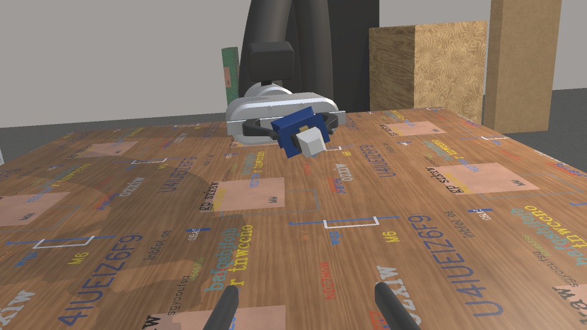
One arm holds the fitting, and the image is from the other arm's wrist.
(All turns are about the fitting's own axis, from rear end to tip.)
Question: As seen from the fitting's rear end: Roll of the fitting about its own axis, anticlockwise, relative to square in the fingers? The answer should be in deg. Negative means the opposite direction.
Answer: -17
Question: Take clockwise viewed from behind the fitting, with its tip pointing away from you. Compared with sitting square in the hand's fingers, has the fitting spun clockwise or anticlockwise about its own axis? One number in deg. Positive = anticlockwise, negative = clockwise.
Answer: -17
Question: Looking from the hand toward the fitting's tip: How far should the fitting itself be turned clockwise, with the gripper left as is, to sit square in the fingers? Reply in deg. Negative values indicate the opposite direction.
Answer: -17
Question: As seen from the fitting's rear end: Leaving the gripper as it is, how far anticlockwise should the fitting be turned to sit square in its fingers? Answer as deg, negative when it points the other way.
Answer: +17
